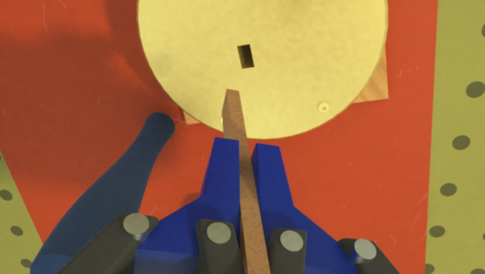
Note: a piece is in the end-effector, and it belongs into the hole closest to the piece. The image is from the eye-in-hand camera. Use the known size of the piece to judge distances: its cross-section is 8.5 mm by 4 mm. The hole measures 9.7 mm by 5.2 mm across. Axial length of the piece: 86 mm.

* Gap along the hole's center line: 43 mm

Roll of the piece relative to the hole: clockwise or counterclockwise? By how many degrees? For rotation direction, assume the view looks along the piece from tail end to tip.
Clockwise, 23.8°

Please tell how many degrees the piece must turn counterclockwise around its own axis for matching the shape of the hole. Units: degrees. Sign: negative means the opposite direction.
23.8
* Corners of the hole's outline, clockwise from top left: (237, 46), (249, 44), (254, 67), (241, 69)
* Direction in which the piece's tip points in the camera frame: [-0.08, -0.50, 0.86]
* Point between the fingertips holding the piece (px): (238, 167)

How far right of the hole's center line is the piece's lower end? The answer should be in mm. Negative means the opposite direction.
0
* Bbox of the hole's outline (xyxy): [237, 44, 254, 69]
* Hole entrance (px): (245, 56)
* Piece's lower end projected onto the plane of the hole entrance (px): (246, 57)
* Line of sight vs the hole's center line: 20.2°

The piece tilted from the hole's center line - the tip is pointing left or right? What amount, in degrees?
Left, 11.5°
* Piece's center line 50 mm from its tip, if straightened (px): (197, 191)
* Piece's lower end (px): (230, 101)
